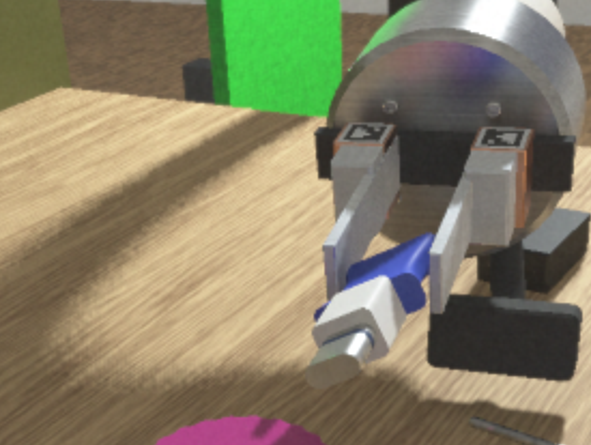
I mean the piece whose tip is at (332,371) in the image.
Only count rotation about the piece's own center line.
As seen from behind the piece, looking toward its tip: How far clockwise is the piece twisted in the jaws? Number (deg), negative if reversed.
26

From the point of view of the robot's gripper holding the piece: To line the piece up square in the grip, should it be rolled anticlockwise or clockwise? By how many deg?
26° anticlockwise

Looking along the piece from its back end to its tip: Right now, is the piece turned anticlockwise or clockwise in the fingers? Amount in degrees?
26° clockwise
